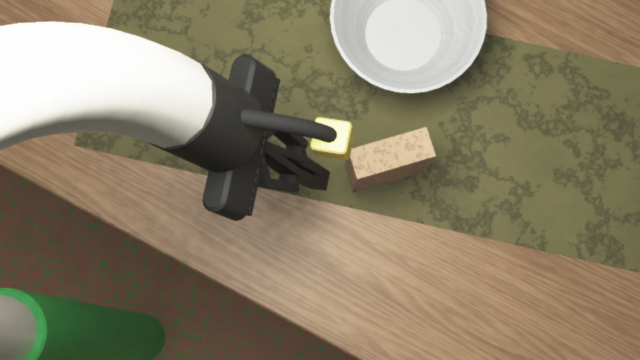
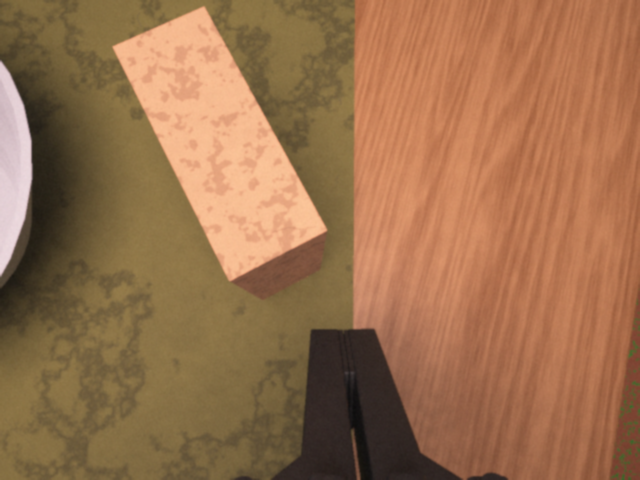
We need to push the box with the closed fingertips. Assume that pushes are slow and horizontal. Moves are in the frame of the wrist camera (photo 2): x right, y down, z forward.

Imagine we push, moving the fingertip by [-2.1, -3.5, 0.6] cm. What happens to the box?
It slides along with almost no turn.
